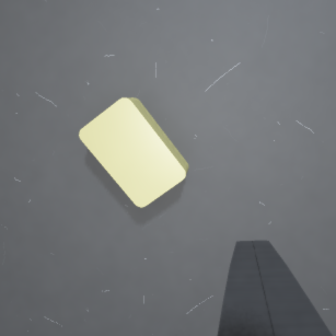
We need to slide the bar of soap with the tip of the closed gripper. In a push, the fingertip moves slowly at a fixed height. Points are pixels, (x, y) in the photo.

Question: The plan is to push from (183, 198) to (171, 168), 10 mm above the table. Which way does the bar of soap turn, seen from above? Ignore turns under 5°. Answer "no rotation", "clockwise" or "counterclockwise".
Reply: counterclockwise
